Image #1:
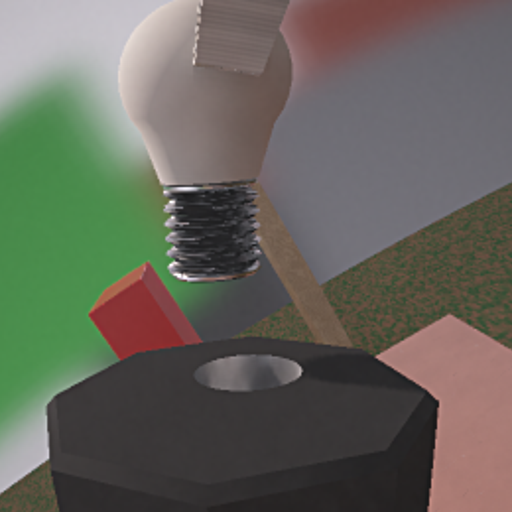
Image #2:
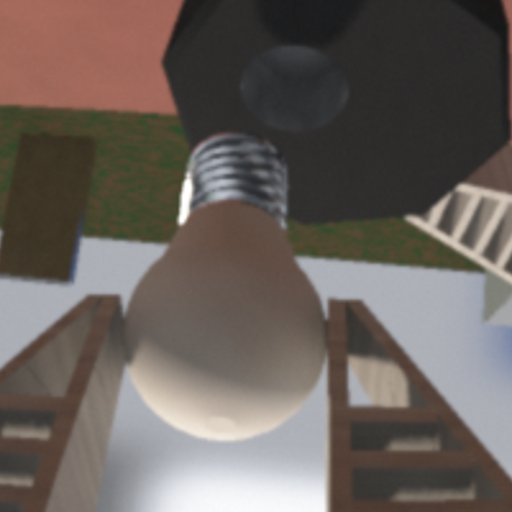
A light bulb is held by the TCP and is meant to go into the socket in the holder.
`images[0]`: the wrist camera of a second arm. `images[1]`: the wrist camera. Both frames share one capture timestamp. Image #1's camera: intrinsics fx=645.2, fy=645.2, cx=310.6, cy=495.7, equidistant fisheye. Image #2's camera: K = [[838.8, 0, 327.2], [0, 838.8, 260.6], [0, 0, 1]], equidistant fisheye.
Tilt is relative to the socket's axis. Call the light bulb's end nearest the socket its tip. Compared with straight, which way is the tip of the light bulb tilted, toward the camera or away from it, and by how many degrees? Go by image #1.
Away from the camera, 4°

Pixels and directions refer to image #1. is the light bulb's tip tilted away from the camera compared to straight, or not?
yes

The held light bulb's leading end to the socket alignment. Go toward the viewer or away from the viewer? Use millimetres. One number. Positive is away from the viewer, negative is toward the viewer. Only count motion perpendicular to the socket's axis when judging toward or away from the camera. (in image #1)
-5.6

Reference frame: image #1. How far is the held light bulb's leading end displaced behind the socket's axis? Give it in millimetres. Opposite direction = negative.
5.6

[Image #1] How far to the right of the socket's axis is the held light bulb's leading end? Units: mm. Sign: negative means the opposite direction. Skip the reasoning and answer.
-3.6

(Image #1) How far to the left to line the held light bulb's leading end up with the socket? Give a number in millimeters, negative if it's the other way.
-3.6
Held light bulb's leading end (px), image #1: [215, 271]
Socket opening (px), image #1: [247, 371]
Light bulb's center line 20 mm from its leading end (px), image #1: [206, 114]
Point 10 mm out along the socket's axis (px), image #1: [245, 293]
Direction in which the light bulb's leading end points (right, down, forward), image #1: [0.01, 0.83, 0.56]
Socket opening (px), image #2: [293, 90]
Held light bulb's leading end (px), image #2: [237, 167]
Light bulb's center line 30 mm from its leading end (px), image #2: [222, 379]
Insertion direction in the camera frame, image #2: [0.04, -0.73, 0.68]
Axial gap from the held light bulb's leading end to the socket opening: 11.9 mm
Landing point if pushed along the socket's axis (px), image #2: [248, 107]
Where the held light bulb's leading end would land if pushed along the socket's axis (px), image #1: [219, 359]

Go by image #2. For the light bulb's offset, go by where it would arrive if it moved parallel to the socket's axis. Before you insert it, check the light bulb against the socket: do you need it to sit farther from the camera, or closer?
Closer

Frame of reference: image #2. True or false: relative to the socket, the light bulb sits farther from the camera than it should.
True

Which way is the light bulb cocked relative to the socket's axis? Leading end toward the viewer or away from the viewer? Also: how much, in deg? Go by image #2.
Toward, 1°
